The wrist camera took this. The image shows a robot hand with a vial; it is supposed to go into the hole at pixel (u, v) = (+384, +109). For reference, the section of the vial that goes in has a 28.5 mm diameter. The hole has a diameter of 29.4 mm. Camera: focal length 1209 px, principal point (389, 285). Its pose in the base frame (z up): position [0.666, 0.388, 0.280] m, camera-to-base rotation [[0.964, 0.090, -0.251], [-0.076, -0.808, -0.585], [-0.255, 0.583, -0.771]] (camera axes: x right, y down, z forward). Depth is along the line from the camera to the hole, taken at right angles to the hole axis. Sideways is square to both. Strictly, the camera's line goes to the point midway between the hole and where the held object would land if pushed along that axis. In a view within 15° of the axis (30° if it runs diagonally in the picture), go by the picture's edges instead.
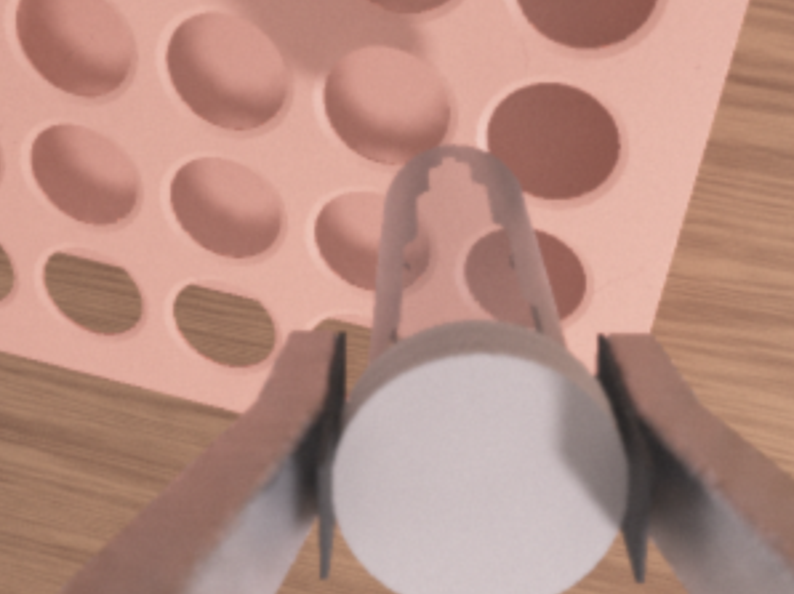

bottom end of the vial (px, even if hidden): (454, 212)
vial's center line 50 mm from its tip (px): (462, 303)
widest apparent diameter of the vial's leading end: 128 px
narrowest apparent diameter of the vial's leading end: 122 px
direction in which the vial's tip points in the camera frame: [0.02, -0.35, 0.94]
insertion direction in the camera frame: [0.26, -0.58, 0.77]
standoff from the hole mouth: 30.5 mm
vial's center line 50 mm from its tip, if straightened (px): (390, 371)
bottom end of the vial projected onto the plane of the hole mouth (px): (483, 138)
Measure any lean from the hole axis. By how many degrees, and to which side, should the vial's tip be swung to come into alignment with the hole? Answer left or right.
6 degrees, right
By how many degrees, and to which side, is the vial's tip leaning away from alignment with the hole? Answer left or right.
6 degrees, left
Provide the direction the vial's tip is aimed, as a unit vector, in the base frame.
[-0.24, -0.27, -0.93]
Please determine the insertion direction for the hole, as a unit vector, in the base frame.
[0.00, 0.00, -1.00]
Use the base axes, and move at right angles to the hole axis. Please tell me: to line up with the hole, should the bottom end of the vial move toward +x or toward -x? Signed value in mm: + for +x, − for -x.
-22.2
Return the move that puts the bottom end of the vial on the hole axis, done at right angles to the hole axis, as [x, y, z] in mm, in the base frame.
[-22.2, 5.8, 0.0]
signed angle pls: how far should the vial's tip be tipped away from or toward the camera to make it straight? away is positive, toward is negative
-20°
